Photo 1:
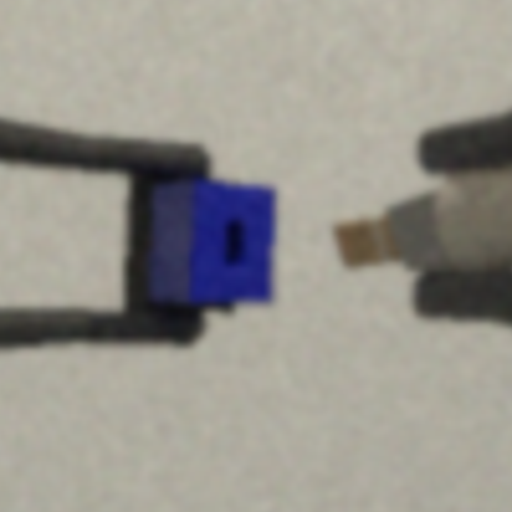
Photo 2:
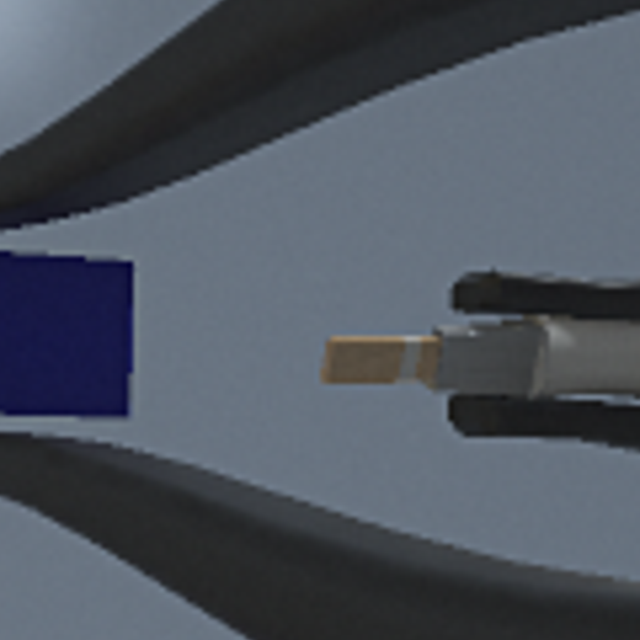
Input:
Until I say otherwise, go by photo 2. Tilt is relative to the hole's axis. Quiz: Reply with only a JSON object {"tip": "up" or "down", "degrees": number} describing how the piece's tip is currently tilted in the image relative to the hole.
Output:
{"tip": "down", "degrees": 3.4}

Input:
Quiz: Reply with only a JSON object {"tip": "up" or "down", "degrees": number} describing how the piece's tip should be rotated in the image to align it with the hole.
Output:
{"tip": "up", "degrees": 3.4}

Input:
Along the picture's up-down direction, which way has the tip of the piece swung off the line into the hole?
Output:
Downward

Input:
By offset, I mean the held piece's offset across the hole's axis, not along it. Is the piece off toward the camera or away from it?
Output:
away

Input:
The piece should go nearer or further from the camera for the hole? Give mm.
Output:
Nearer, 2.1 mm.
